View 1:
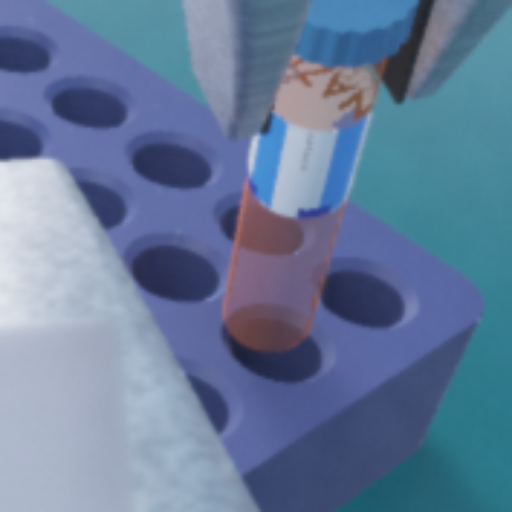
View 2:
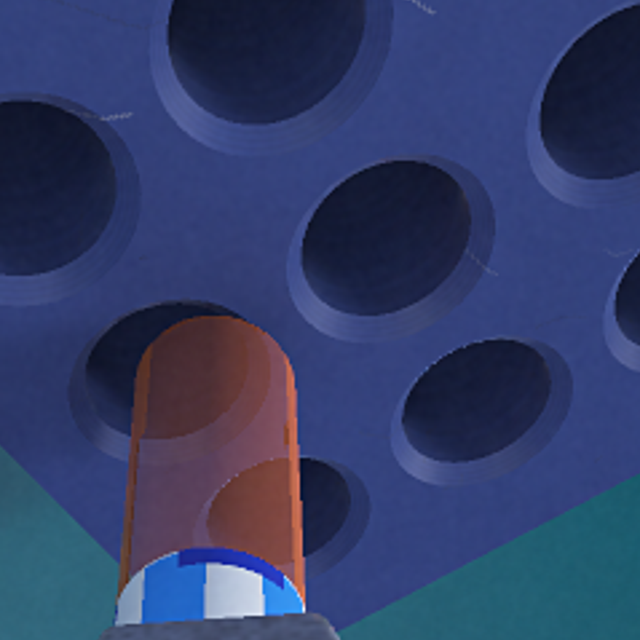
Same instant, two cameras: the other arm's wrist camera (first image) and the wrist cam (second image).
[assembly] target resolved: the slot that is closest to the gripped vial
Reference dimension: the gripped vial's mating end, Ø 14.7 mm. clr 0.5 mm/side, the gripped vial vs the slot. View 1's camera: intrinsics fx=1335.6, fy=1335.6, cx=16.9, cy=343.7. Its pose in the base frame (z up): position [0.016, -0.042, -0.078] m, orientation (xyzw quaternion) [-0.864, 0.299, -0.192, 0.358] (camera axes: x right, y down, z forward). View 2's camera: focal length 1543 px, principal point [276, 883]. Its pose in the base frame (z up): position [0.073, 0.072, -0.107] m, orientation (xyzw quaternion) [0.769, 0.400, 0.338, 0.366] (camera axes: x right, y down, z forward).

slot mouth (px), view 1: [278, 342]
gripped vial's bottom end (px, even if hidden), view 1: [266, 318]
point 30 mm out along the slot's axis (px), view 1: [328, 195]
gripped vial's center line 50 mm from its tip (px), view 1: [314, 107]
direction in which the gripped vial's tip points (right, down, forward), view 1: [0.03, 0.55, 0.84]
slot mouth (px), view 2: [170, 386]
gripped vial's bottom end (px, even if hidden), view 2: [215, 385]
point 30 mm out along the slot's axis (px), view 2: [239, 628]
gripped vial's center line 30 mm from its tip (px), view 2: [211, 583]
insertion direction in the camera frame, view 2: [-0.23, -0.83, 0.50]
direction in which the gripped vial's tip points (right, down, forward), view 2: [-0.02, -0.74, 0.67]
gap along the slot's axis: 2 mm
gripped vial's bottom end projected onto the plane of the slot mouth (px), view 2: [210, 370]
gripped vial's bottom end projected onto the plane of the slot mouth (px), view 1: [263, 327]
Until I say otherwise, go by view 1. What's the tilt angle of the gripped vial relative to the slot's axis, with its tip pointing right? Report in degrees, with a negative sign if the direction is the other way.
3
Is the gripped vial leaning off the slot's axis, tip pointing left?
no
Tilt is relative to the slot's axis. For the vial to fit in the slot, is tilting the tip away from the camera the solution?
No
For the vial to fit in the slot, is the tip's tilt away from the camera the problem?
Yes
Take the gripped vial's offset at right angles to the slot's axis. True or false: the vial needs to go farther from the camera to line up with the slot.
False
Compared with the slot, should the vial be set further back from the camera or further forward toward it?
Further forward
